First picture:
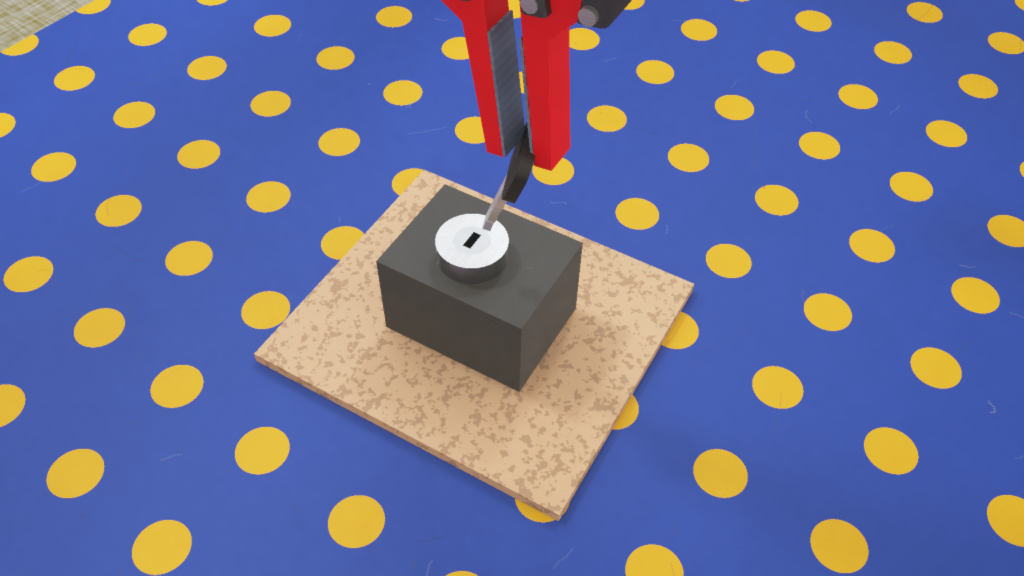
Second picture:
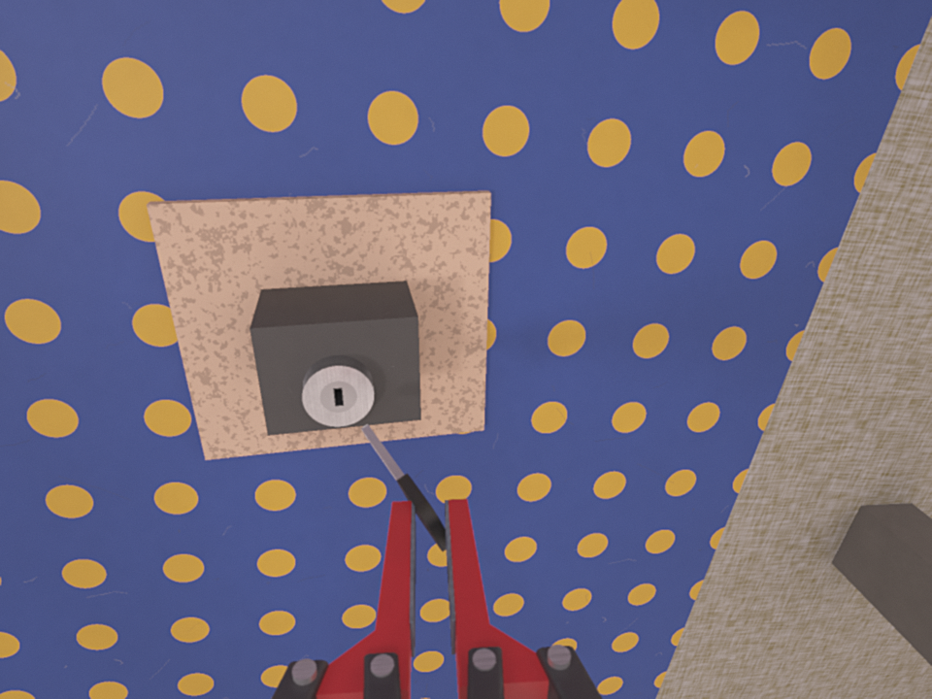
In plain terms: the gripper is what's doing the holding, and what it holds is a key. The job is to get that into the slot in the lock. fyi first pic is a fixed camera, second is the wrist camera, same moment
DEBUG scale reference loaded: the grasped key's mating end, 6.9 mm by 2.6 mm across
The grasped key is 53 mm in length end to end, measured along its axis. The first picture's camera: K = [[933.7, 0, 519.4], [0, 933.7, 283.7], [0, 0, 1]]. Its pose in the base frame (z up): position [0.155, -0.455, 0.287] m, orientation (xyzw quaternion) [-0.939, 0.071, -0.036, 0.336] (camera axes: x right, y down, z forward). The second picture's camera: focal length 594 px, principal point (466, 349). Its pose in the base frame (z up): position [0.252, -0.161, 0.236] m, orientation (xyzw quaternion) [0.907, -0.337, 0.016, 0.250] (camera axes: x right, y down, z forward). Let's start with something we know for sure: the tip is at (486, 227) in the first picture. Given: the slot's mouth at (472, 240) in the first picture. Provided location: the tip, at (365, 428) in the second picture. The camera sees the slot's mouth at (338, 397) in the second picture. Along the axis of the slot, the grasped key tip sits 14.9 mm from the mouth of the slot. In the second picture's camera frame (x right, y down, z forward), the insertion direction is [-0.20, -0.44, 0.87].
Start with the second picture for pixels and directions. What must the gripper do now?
Swing the key's tail end 21 degrees left and 6 degrees towards the camera, pivoting on its tip. Roll it 20 degrees clockwise, as seen from its tail end. Shift the key 8 mm left and 4 mm towards the camera. Then slide it straight in.
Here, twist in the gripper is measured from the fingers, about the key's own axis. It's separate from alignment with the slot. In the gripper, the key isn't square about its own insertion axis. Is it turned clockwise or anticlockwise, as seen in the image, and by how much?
anticlockwise, 18°
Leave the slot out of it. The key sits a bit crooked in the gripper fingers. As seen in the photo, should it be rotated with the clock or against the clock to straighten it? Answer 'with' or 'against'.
with
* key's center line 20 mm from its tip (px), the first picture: (501, 198)
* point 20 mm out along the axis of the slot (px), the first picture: (470, 198)
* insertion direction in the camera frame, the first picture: [-0.02, 0.64, 0.77]
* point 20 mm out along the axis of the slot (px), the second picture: (339, 428)
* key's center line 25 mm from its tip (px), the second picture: (397, 474)
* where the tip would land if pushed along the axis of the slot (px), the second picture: (363, 405)
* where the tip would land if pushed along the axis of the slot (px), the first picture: (486, 257)
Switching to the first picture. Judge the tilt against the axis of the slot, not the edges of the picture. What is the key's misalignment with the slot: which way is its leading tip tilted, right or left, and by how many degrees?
Left, 14 degrees
